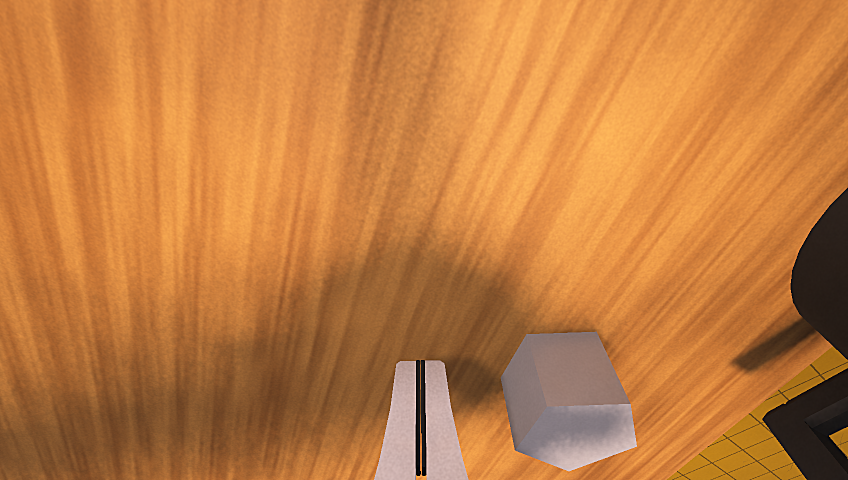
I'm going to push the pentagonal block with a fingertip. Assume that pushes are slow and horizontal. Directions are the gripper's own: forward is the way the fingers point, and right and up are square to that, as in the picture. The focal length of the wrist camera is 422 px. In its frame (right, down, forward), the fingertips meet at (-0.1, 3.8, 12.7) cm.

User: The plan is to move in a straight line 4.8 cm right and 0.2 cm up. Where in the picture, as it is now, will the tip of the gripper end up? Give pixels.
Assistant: (579, 359)

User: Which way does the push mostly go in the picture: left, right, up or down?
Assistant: right

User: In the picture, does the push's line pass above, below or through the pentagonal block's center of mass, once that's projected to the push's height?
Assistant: Above it

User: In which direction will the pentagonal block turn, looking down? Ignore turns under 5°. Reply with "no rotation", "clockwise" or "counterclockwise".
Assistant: clockwise

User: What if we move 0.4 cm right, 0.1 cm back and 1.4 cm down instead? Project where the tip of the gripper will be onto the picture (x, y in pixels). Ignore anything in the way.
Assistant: (433, 391)
